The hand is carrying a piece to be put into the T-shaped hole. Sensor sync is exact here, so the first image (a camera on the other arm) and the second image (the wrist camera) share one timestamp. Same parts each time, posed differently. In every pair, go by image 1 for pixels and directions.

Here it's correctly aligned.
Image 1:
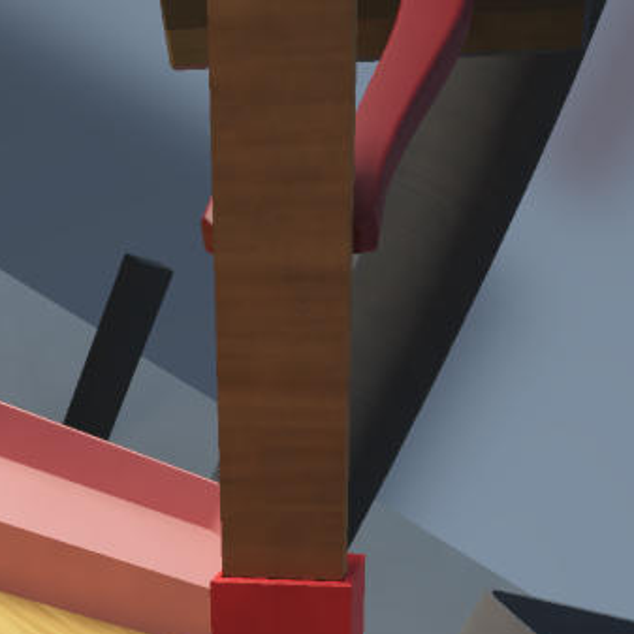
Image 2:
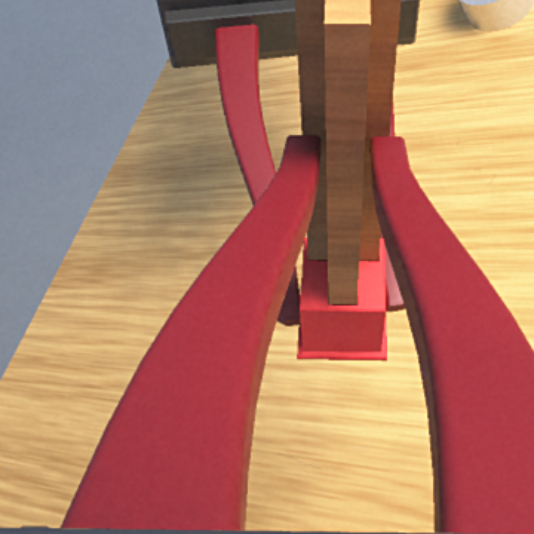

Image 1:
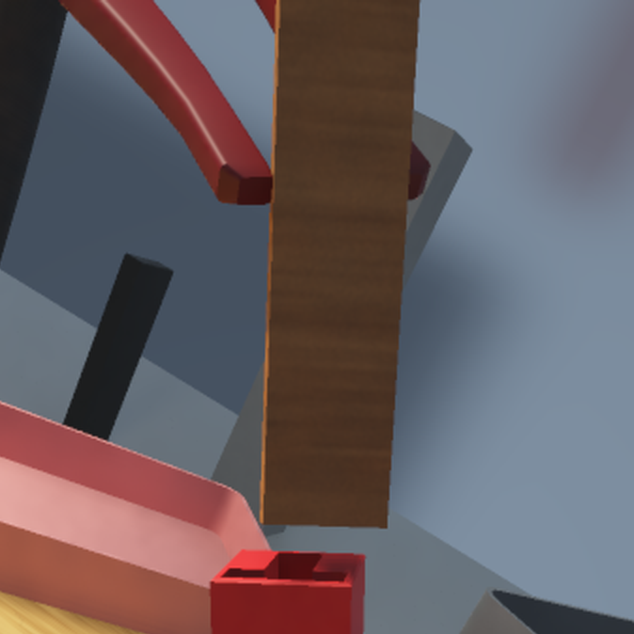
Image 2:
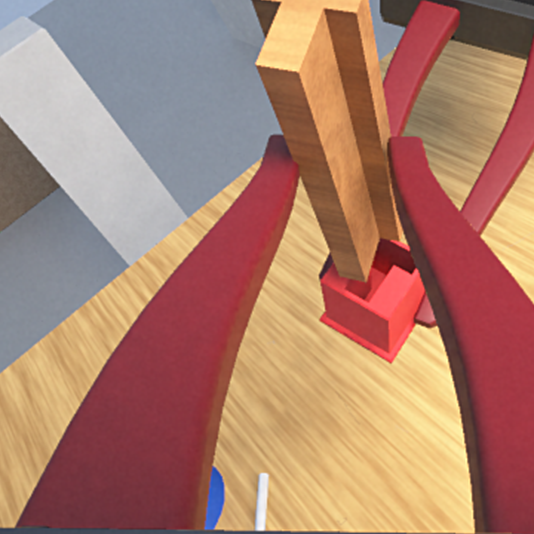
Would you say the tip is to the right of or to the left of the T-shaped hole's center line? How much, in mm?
right, 4 mm
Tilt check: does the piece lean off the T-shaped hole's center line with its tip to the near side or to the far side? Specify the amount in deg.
near side, 7°
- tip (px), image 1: (316, 521)

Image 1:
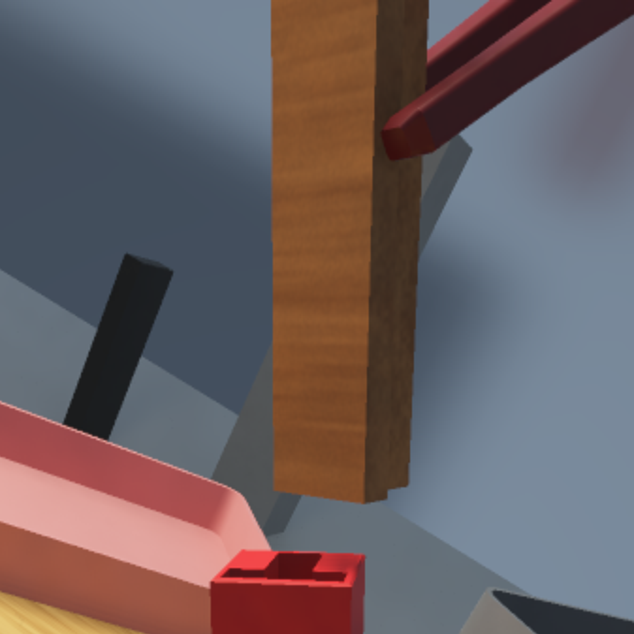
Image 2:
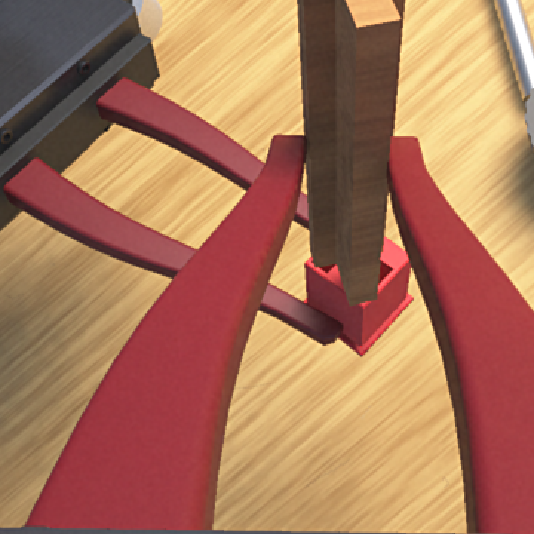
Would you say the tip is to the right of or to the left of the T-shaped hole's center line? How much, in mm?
right, 10 mm
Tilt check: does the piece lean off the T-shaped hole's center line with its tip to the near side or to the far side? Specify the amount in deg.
0°
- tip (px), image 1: (355, 490)

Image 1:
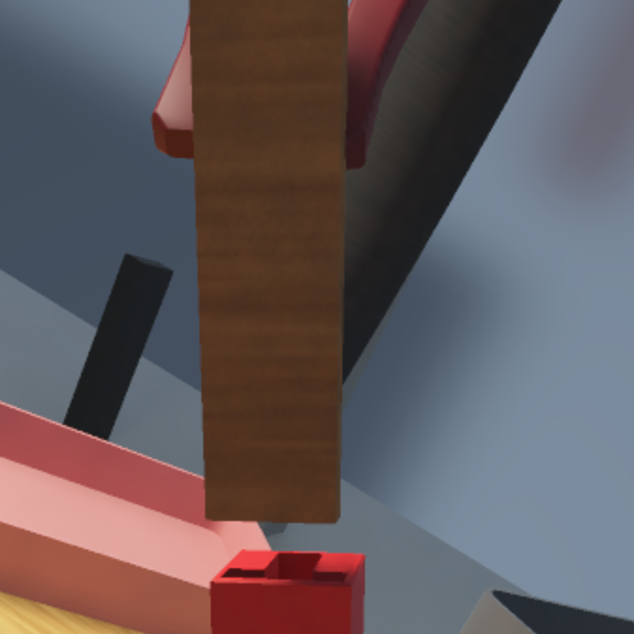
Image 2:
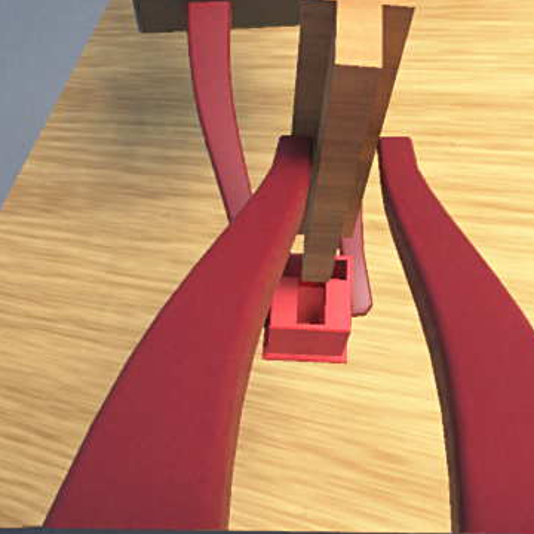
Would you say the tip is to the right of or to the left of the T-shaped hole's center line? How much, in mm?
left, 2 mm
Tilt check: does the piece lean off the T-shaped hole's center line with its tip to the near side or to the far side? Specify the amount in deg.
0°
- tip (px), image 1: (281, 510)
